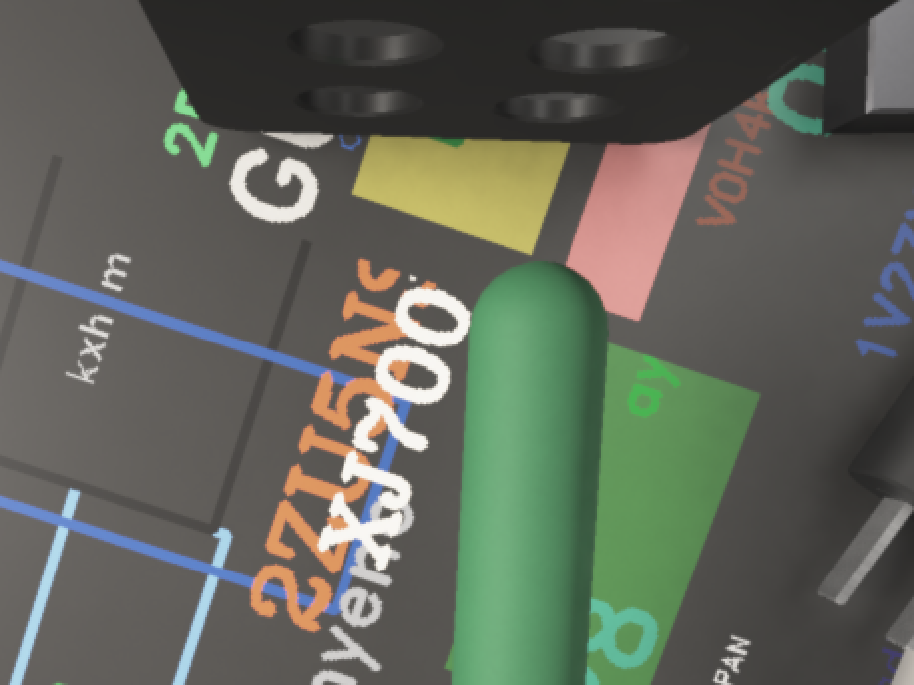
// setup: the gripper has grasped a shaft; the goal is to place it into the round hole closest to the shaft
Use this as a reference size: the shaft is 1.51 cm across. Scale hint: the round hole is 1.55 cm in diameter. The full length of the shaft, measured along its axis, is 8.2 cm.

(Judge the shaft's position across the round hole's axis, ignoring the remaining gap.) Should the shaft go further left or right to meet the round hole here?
right

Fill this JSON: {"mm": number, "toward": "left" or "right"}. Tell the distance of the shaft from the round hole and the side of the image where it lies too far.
{"mm": 5.3, "toward": "left"}

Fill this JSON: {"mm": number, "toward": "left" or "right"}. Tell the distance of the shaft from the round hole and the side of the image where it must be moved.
{"mm": 5.3, "toward": "right"}
